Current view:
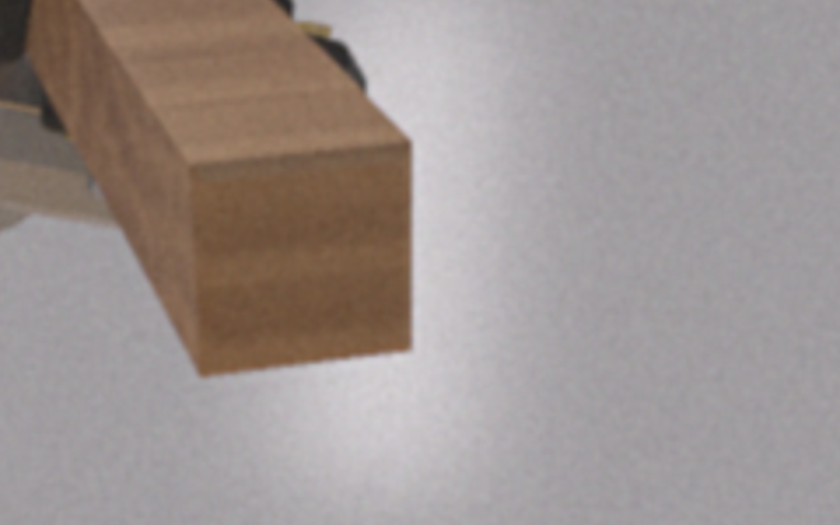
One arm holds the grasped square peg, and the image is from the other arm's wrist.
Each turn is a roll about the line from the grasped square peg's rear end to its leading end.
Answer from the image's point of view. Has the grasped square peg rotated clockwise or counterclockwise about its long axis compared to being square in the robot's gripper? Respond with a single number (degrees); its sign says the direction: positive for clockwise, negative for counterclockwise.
-17.1

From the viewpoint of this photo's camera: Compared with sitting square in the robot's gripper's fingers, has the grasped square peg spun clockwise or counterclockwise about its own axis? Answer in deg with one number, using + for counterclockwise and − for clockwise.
17.1

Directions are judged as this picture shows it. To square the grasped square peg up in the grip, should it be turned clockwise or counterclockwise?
clockwise

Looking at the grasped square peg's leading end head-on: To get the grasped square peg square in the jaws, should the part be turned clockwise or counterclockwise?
clockwise
